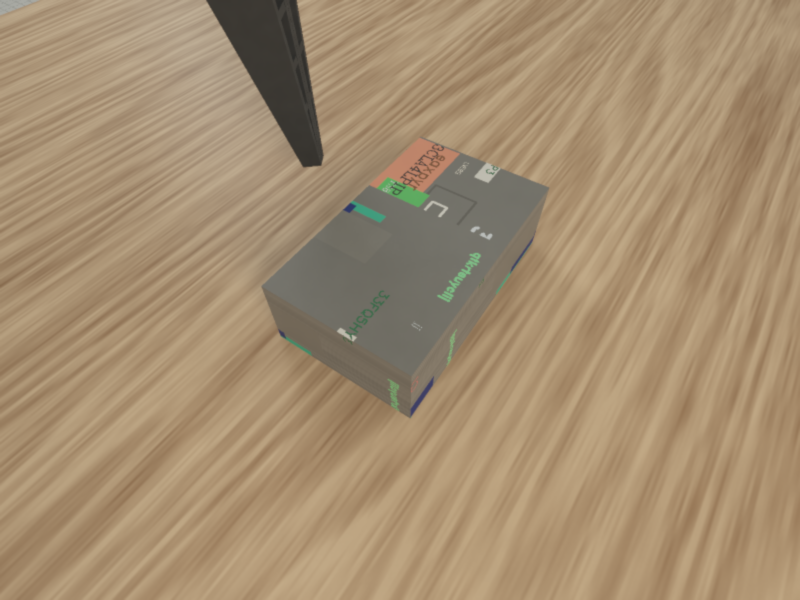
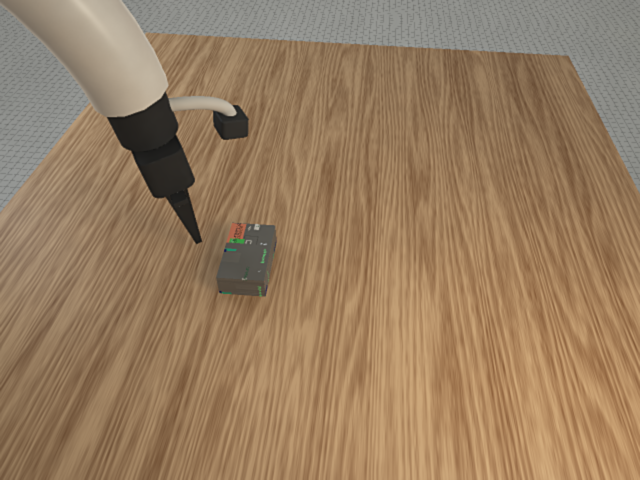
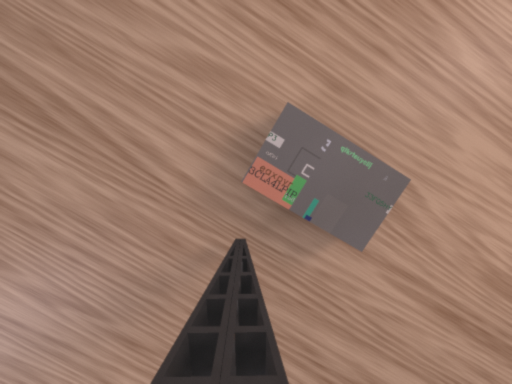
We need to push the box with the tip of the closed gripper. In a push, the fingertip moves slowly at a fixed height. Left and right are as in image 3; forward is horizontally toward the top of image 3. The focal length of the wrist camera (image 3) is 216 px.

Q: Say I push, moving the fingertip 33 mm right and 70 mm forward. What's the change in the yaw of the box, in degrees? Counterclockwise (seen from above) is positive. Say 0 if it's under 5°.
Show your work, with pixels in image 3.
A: The push goes from (240, 243) to (285, 150).
In image 3, it goes mostly up.
The center of mass is at (319, 178).
The push's line passes left of the center of mass.
Pushing up, left of the center of mass, turns it clockwise.
Answer: -33

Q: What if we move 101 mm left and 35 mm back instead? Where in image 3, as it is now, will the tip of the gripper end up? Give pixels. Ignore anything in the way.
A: (111, 287)

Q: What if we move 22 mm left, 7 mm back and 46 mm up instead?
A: (195, 286)
